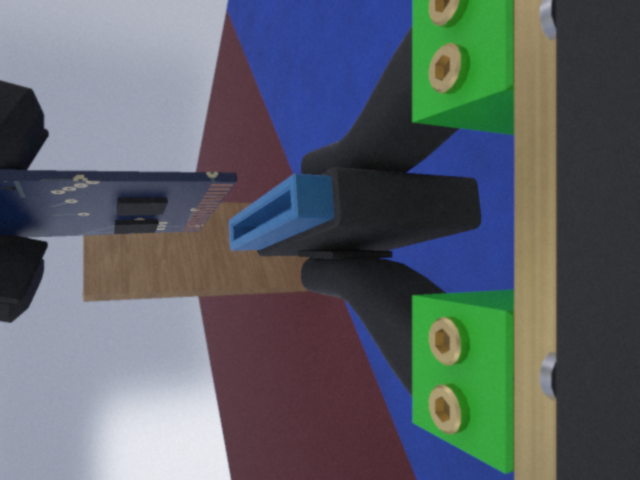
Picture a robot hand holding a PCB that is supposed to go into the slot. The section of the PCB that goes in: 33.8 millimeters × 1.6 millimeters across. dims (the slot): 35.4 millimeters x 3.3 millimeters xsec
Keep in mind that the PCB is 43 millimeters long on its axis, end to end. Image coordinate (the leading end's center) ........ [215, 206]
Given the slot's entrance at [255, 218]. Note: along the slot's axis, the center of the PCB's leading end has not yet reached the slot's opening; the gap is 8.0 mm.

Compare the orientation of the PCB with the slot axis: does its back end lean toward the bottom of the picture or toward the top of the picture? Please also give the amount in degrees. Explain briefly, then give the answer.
Leading end at [215, 206]
30 mm back along its center line: [36, 209]
If it were straight, that would be at [36, 200]
The difference has a component of 8.5 px toward the bottom of the picture
At about 6.02 px/mm, that's 8.5 / 6.02 = 1.4 mm
Its back end leans asin(1.4 / 30) = 3° that way, so its leading end points toward the top of the picture
Answer: 3 degrees down

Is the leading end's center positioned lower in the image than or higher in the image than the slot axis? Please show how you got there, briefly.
Leading end at [215, 206], slot at [255, 218]
Gap along the axis ≈ 8.0 mm
Pushed straight in, it lands at [255, 207]
Its miss has a component of 10.8 px toward the top of the picture
Scale that way ≈ 5.03 px/mm
Offset = 10.8 / 5.03 = 2.1 mm
Answer: higher

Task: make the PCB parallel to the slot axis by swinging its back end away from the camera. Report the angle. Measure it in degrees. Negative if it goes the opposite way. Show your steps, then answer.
Leading end at [215, 206]
30 mm back along its center line: [36, 209]
If it were straight, that would be at [36, 200]
The difference has a component of 0.3 px further from the camera
At about 0.46 px/mm, that's 0.3 / 0.46 = 0.7 mm
Its back end leans asin(0.7 / 30) = 1° that way, so its leading end points nearer to the camera
Answer: -1

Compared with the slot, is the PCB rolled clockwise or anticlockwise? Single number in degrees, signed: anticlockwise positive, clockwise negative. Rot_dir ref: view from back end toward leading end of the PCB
4

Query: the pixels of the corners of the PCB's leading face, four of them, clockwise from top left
[236, 172], [237, 181], [199, 231], [199, 224]

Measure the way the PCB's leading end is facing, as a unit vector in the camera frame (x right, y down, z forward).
[0.91, -0.05, 0.42]

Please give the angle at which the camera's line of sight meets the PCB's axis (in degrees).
77

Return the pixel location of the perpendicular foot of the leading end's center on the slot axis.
[215, 217]
